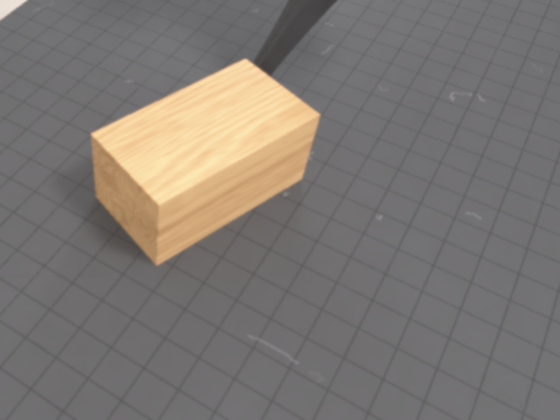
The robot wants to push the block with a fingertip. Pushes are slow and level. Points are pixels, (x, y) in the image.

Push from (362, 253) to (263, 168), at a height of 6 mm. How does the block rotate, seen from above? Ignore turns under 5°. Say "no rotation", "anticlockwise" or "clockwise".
anticlockwise
